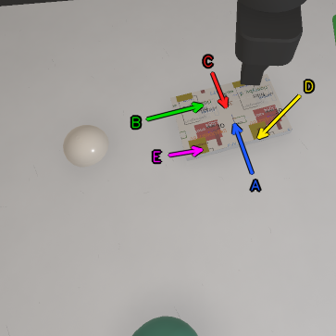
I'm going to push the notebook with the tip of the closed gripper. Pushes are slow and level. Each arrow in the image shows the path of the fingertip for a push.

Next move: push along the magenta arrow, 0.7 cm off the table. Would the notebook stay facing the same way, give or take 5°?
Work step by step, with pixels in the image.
The push goes from (169, 155) to (200, 149).
In the image, it goes mostly right.
The center of mass is at (229, 115).
The push's line passes below the center of mass.
Pushing right, below the center of mass, turns it counterclockwise.
Answer: No.
